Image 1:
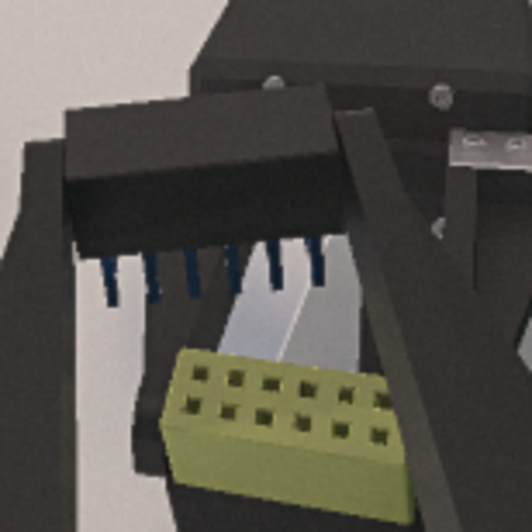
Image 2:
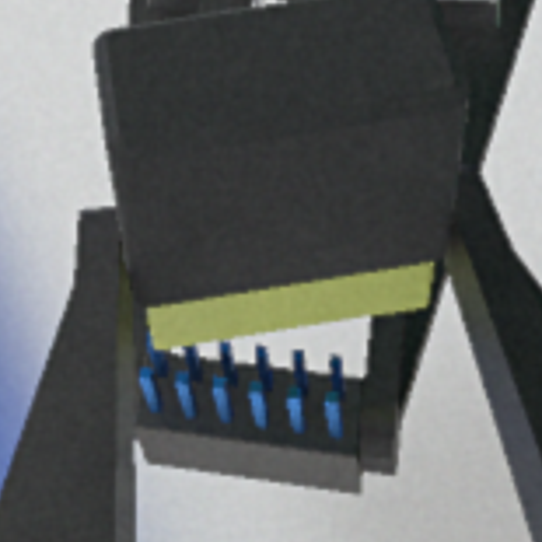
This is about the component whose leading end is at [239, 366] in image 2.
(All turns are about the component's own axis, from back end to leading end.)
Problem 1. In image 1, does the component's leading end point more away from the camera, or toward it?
away
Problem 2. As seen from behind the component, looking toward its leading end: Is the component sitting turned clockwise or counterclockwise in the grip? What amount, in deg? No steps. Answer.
0°
